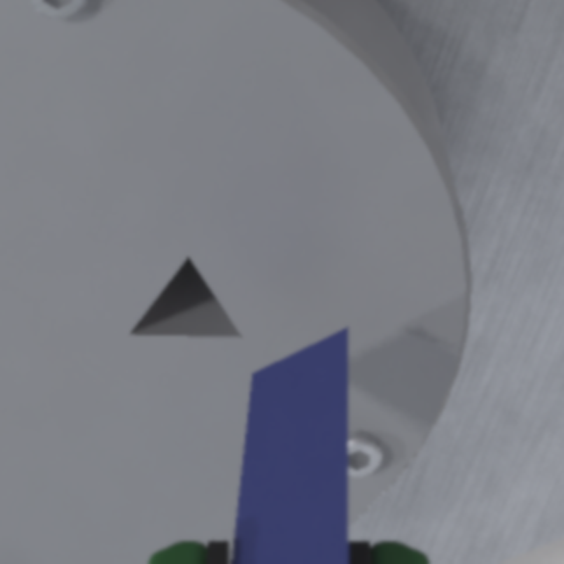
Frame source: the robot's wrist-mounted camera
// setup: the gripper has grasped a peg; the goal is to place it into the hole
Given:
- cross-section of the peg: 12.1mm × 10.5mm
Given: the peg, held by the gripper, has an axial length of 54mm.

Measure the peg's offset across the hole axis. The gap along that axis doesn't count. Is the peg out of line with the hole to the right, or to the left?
right
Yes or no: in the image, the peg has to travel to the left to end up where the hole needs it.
Yes
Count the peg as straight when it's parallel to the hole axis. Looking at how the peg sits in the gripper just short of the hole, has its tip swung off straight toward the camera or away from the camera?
Its tip has swung 9° away from the camera.
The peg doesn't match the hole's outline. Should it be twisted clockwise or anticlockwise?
anticlockwise
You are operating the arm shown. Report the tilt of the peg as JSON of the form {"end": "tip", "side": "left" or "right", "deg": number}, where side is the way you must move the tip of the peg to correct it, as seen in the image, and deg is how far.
{"end": "tip", "side": "left", "deg": 4}
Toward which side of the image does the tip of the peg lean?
Right
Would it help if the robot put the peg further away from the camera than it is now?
No
